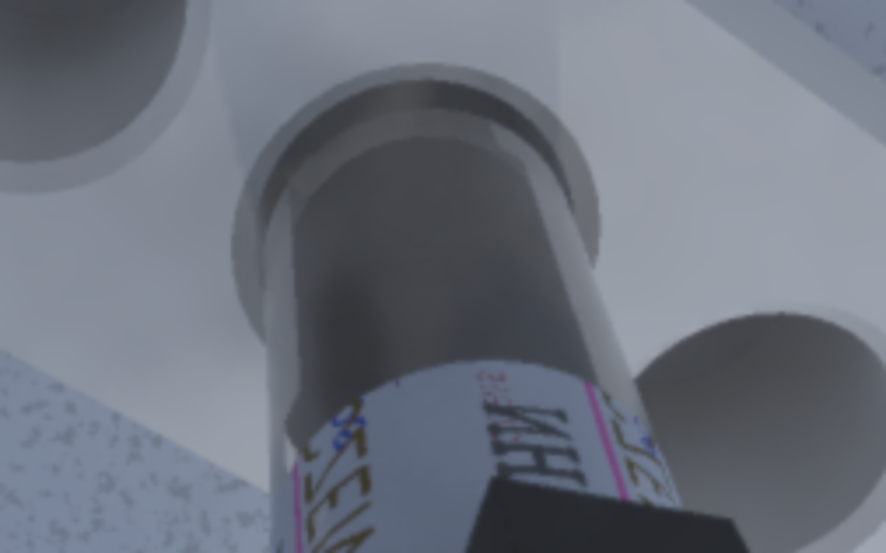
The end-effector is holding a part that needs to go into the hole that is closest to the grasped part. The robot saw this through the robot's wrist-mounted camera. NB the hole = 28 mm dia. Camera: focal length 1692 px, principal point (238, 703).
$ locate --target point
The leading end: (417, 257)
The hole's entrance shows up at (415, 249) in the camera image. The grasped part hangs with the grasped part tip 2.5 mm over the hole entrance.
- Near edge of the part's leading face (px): (391, 124)
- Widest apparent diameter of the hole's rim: 326 px
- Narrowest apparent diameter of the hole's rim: 298 px
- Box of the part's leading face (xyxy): [279, 120, 556, 380]
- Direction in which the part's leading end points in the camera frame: [0.00, -0.63, 0.77]
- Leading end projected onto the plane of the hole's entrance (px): (414, 244)
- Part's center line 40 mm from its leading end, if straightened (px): (465, 511)
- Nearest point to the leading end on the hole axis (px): (417, 261)
